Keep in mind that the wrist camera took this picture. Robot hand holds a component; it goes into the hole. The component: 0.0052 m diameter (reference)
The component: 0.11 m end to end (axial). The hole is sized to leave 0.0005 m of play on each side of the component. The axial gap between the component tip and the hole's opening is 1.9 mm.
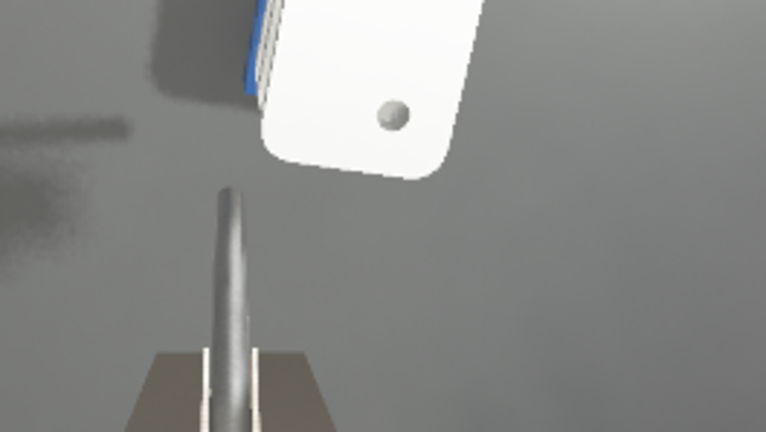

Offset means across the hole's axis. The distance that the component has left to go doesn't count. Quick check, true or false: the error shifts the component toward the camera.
False
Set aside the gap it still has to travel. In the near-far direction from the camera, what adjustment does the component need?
Move it nearer the camera.
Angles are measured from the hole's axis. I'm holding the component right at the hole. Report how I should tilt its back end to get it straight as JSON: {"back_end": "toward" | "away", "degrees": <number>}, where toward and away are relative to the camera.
{"back_end": "away", "degrees": 5}
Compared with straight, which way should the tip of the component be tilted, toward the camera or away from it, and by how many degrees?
Toward the camera, 5°
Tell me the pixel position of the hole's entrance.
[393, 115]
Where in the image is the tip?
[230, 200]
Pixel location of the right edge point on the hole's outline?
[410, 111]
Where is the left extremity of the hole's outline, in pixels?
[376, 118]
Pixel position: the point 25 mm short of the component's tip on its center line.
[230, 253]
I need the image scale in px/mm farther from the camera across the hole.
5.3
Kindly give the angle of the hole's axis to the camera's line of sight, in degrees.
23
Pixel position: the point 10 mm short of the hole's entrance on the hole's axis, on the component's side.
[401, 136]
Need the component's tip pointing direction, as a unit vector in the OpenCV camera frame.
[0.00, -0.24, 0.97]
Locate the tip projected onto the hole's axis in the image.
[394, 119]
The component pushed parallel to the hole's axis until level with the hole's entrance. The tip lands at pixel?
[230, 195]
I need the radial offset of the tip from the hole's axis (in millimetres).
32.5
